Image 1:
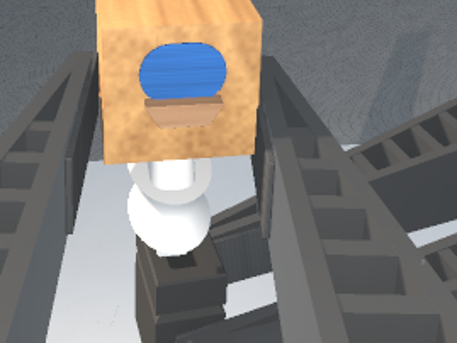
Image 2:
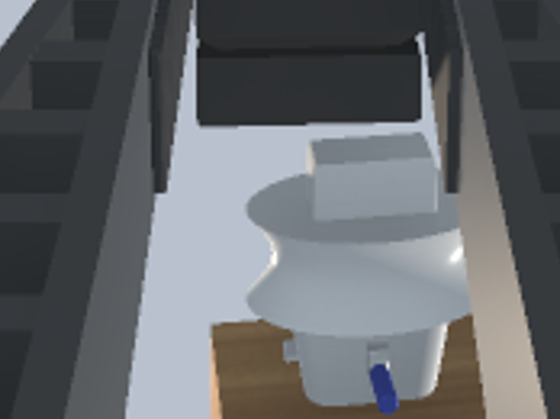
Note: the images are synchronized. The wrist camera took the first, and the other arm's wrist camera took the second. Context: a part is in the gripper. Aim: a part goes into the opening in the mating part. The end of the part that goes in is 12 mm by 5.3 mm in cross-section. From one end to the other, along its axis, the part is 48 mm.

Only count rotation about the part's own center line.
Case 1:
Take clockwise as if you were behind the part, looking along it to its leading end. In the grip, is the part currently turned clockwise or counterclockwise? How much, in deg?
8 degrees counterclockwise
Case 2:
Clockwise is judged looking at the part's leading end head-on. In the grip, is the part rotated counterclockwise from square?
No
